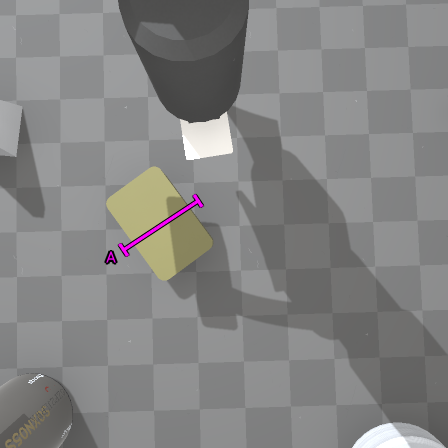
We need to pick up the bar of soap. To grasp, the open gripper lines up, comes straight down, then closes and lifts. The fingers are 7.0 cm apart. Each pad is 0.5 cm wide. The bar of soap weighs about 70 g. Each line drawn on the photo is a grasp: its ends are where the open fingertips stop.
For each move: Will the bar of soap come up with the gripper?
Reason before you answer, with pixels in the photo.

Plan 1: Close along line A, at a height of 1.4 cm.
Open fingertips: (123, 249) and (198, 200)
Way in: clear.
The fingers overlap it by 0.9 cm from their tips.
Width at the pads: 4.9 cm
Once gripped, the pads press on it head-on.
Weight: about 70 g
Center of mass: (162, 223), 0.2 cm horizontally from the middle of where it's gripped
The pads can hold that.
Answer: Yes.
